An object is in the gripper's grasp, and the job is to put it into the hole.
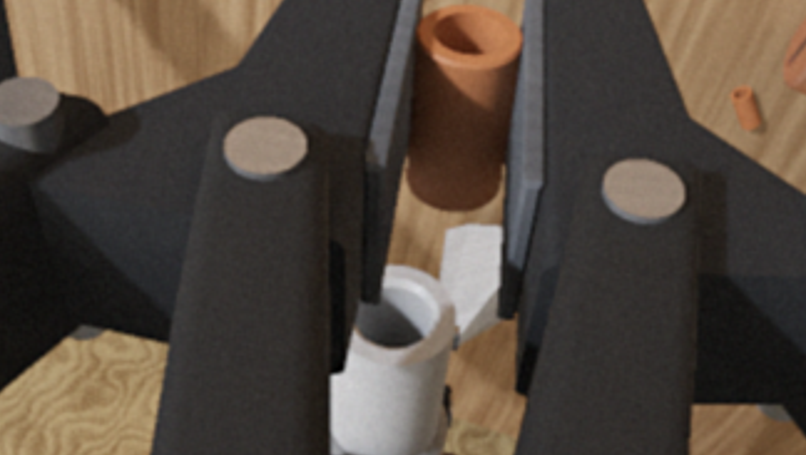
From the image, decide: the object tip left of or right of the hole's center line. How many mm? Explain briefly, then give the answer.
Leading end at (453, 178), hole at (393, 313)
Gap along the axis ≈ 26.6 mm
Pushed straight in, it lands at (428, 347)
Its miss has a component of 38.5 px right
Scale that way ≈ 9.5 px/mm
Offset = 38.5 / 9.5 = 4.1 mm
Final answer: Right, 4.1 mm
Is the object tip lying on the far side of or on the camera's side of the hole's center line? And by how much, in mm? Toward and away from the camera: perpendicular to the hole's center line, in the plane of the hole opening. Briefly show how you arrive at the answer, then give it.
Leading end at (453, 178), hole at (393, 313)
Gap along the axis ≈ 26.6 mm
Pushed straight in, it lands at (428, 347)
Its miss has a component of 29.8 px towards the camera
Scale that way ≈ 7.56 px/mm
Offset = 29.8 / 7.56 = 3.9 mm
Final answer: Camera's side, 3.9 mm
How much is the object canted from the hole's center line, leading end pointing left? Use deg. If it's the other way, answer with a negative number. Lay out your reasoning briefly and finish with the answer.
Leading end at (453, 178)
10 mm back along its center line: (464, 87)
If it were straight, that would be at (466, 89)
The difference has a component of 2.7 px left
At about 12.92 px/mm, that's 2.7 / 12.92 = 0.2 mm
Its tail end leans asin(0.2 / 10) = 1° that way, so its leading end points right
Final answer: -1
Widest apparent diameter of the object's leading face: 96 px
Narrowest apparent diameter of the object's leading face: 66 px
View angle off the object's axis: 45°
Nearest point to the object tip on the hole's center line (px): (410, 140)
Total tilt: 2°
